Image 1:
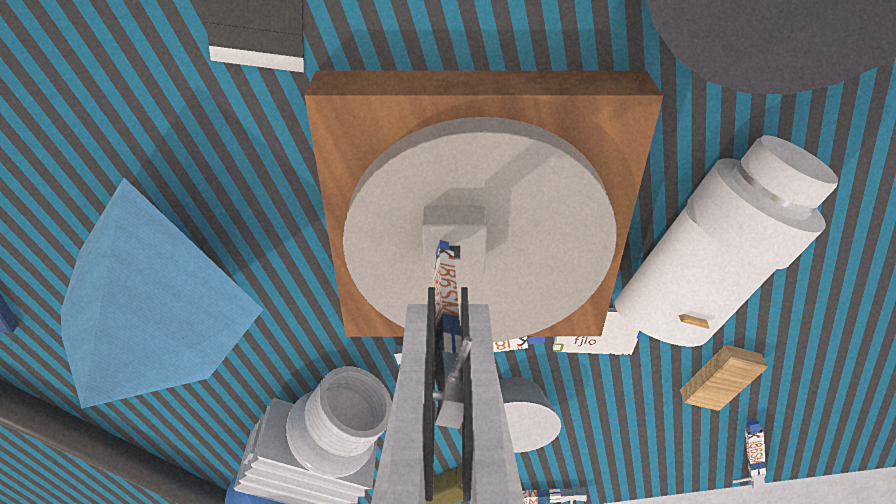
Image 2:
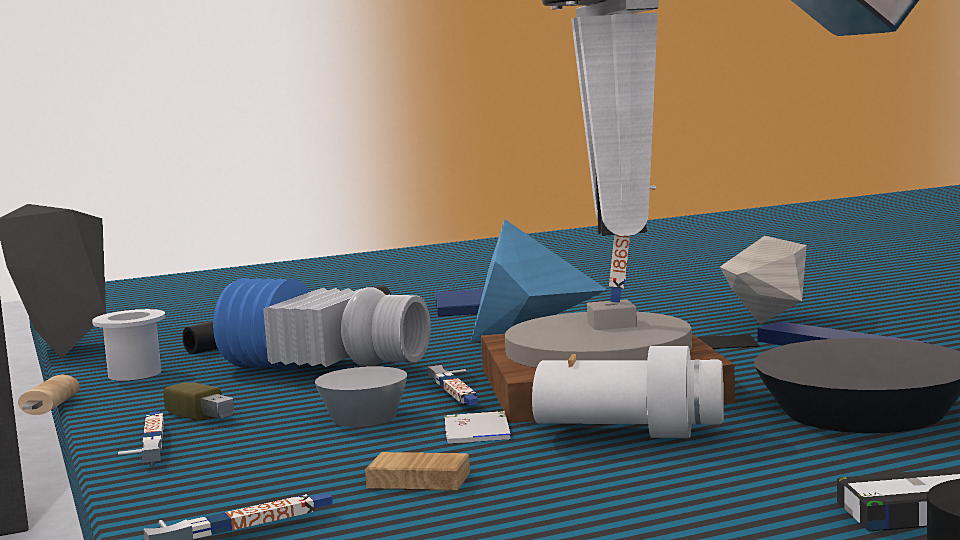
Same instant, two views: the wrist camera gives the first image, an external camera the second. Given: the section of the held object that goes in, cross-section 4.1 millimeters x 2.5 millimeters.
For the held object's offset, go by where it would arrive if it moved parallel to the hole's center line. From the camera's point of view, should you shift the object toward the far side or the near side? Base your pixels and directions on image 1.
The far side
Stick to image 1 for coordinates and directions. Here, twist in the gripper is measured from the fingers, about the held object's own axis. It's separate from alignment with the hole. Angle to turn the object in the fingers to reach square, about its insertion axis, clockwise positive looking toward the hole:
-16°
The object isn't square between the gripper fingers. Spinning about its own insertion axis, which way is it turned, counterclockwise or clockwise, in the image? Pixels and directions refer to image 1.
clockwise
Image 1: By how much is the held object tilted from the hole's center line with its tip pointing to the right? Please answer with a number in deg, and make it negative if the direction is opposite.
-2
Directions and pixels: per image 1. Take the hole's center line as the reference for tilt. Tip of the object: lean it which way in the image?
Right
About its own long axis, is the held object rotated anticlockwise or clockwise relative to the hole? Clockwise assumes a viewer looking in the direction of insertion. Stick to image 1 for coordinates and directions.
Clockwise
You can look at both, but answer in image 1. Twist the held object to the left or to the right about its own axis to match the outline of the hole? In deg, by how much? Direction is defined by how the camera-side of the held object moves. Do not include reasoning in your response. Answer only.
16° left
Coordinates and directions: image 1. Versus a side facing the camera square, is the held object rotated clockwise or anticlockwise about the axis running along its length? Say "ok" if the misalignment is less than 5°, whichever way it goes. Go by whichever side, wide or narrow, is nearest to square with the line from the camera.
Clockwise
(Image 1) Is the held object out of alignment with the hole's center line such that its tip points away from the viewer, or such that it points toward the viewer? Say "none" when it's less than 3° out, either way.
Away
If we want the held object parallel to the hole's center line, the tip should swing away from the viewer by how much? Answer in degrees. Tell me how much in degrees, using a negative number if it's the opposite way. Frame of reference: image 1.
-8
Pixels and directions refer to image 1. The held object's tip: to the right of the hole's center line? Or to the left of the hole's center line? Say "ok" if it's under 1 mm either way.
Left
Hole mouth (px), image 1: x=454, y=252
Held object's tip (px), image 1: x=442, y=246
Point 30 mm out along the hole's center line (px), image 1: x=455, y=336
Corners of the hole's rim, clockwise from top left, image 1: x=449, y=246, x=460, y=246, x=459, y=259, x=448, y=259
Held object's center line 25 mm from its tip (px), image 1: x=445, y=303
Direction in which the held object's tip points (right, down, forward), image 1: [-0.04, -0.53, 0.85]
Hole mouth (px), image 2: x=611, y=304
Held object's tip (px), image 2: x=615, y=301
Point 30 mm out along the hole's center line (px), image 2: x=608, y=235
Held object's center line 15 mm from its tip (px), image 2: x=618, y=267
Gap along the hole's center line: 0 mm
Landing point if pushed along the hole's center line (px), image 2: x=615, y=302
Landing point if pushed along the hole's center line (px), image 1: x=442, y=245
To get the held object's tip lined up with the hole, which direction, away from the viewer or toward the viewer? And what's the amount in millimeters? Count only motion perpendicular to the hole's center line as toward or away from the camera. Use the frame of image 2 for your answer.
4 mm toward
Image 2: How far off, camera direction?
4 mm too far from the camera.
